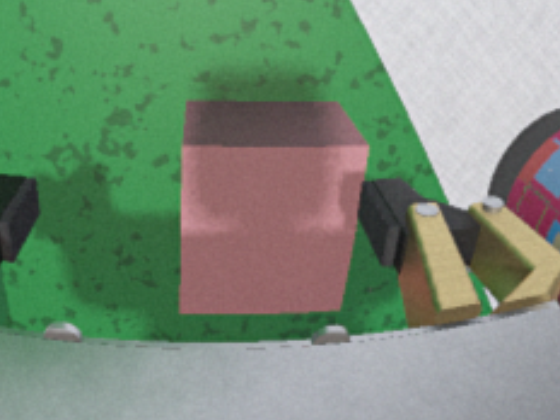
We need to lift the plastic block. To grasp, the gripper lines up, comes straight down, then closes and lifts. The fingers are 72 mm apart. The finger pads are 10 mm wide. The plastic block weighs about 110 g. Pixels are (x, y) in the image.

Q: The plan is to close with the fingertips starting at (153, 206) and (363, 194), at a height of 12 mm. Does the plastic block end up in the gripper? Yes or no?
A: Yes
